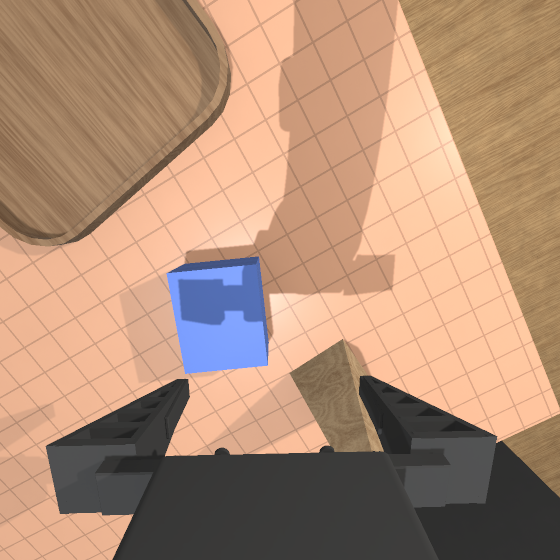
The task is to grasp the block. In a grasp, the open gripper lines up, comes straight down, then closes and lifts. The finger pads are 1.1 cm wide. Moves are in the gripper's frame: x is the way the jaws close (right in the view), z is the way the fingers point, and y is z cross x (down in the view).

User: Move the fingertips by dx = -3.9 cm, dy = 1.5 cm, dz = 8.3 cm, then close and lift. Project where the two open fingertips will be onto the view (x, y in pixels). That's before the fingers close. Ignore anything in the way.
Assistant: [171, 346] and [282, 345]

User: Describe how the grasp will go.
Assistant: It's held firmly, and lifts cleanly.

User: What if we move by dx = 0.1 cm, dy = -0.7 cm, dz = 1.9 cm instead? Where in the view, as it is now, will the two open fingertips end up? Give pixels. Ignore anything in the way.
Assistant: [199, 358] and [353, 356]

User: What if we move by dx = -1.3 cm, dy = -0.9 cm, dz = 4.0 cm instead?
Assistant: [185, 340] and [322, 338]

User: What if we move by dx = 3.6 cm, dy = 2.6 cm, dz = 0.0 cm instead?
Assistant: [257, 428] and [420, 425]

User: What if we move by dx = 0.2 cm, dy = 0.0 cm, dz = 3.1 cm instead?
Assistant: [205, 359] and [347, 357]
